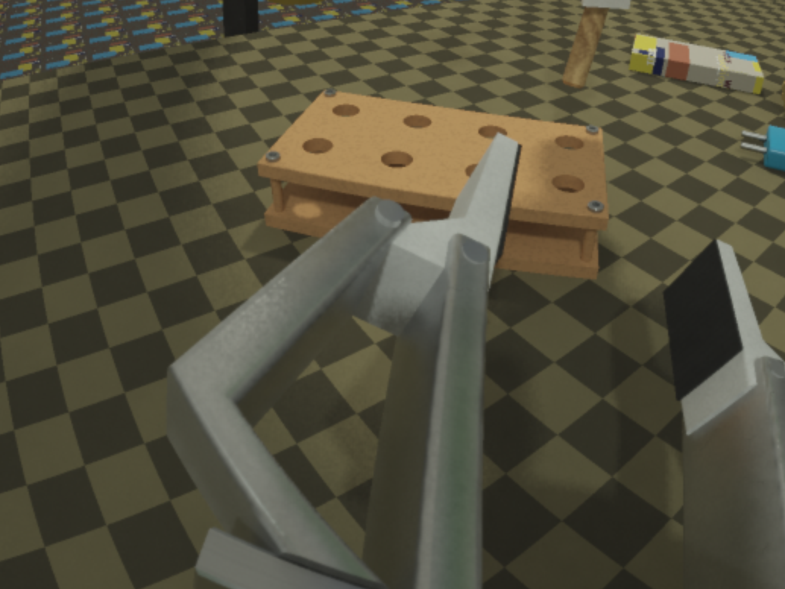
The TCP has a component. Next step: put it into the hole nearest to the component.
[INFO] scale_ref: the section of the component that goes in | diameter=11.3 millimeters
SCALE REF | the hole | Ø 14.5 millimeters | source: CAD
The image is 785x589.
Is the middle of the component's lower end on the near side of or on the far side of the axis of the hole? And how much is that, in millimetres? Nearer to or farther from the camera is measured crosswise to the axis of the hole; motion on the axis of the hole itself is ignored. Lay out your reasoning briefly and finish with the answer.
Bottom at x=572, y=86, hole at x=569, y=142
Gap along the axis ≈ 28.0 mm
Pushed straight in, it lands at x=564, y=137
Its miss has a component of 4.4 px to the far side
Scale that way ≈ 0.93 px/mm
Offset = 4.4 / 0.93 = 4.7 mm
So: far side, 4.7 mm
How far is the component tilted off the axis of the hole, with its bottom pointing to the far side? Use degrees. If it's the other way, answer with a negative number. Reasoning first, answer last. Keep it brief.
If it were straight, the component would be seen about 67° from end-on
It's seen about 87° from end-on
Its top leans 87 - 67 = 20° to the far side, so its bottom points to the near side
So: -20
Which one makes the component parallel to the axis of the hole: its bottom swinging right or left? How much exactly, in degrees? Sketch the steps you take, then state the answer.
Bottom at x=572, y=86
30 mm back along its center line: x=591, y=26
If it were straight, that would be at x=581, y=27
The difference has a component of 9.8 px right
At about 2.11 px/mm, that's 9.8 / 2.11 = 4.6 mm
Its top leans asin(4.6 / 30) = 9° that way, so its bottom points left
So: right, 9 degrees
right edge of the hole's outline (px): x=584, y=144
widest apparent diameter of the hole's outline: 29 px
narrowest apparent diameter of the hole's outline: 14 px
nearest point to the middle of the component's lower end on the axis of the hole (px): x=577, y=90
